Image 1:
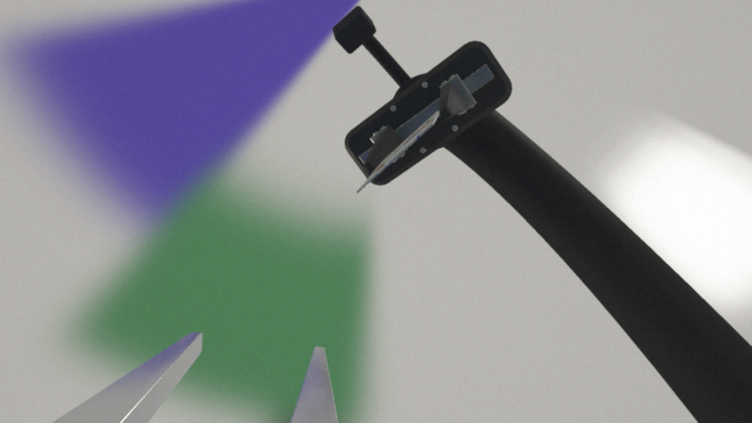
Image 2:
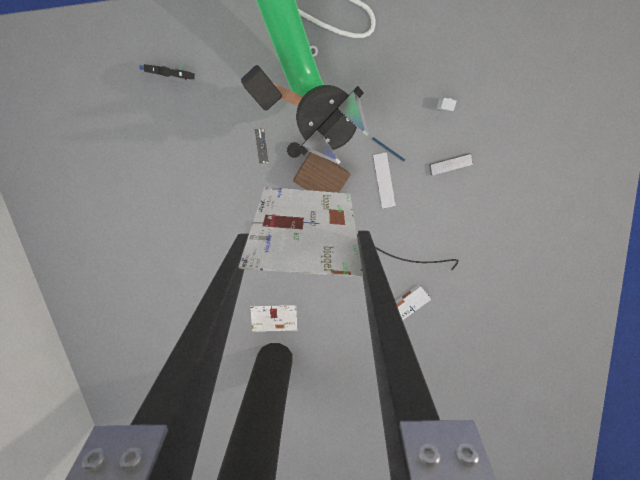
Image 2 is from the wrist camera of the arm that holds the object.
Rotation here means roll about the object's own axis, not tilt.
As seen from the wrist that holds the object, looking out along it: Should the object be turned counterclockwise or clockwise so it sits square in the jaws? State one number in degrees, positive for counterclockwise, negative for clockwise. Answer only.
6.6
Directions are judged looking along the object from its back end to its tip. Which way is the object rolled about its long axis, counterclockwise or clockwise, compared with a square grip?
clockwise
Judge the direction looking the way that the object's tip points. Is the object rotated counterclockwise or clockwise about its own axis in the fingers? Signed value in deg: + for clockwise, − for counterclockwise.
6.6
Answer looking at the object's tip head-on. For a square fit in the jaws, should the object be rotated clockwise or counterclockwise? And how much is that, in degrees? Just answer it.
6.6° clockwise
